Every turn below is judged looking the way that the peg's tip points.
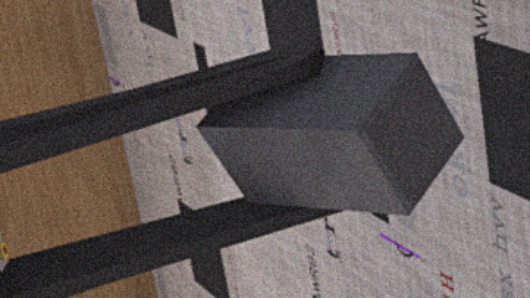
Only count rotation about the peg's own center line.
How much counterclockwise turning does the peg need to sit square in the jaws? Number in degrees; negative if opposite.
+14

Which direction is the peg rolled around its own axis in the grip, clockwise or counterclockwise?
Clockwise
